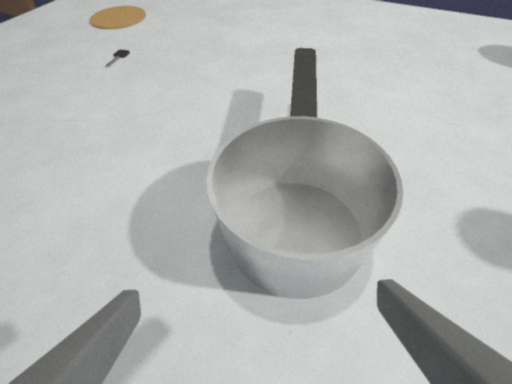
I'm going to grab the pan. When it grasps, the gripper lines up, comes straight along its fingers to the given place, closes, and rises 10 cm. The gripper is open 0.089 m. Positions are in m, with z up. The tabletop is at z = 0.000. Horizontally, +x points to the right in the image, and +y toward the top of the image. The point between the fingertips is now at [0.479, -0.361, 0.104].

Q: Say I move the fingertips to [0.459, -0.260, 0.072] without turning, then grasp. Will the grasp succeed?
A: No

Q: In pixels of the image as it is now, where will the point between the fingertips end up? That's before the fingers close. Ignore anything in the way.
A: [228, 168]

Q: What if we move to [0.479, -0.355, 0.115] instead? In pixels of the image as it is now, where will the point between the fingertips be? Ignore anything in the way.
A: [258, 269]

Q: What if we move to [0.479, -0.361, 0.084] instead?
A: [259, 318]

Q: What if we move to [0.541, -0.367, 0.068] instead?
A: [399, 343]

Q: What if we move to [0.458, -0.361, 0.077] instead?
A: [210, 323]
